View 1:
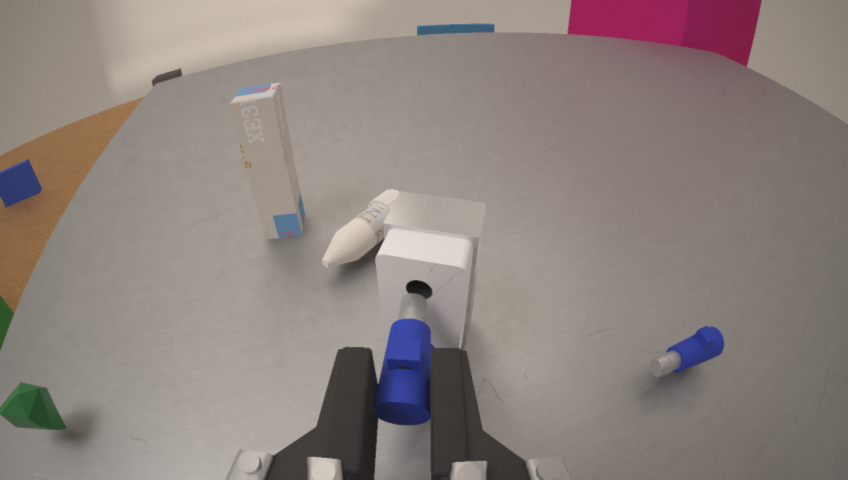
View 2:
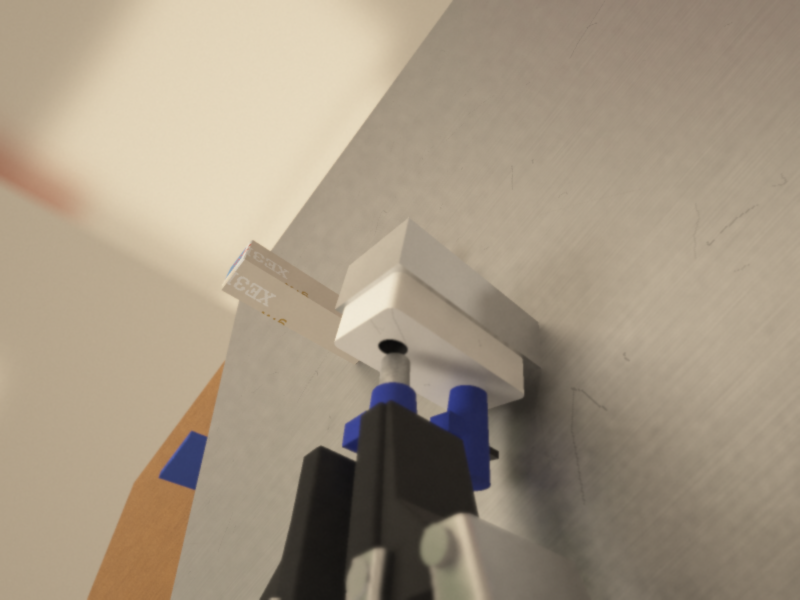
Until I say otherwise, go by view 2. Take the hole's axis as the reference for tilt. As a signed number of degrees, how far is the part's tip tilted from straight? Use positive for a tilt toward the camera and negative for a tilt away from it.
-8°
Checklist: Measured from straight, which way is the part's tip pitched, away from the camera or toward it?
The tip is pitched 8° away from the camera.
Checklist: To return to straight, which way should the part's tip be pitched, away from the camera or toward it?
The tip should be pitched 8° toward the camera.
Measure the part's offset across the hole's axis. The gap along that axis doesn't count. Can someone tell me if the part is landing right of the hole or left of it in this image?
It's landing right of it.
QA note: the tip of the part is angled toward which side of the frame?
Left
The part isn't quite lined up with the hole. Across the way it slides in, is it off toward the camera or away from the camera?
away
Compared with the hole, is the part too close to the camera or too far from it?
Too far
